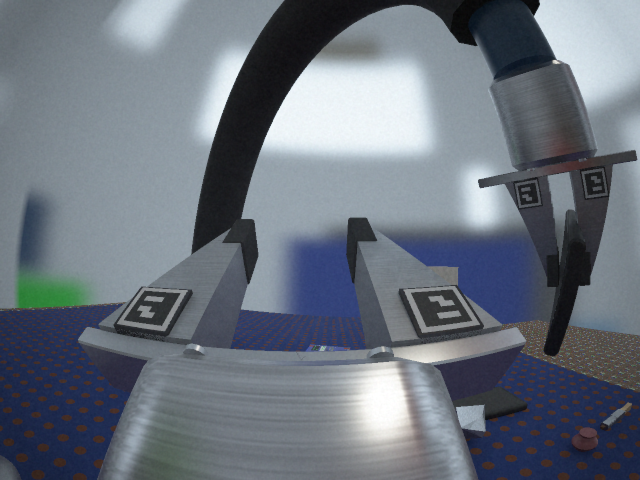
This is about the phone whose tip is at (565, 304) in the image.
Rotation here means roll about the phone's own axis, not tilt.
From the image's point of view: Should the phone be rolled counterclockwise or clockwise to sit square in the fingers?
counterclockwise
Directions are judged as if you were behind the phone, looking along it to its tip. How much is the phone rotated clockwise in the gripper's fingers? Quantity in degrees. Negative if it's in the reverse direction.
-12
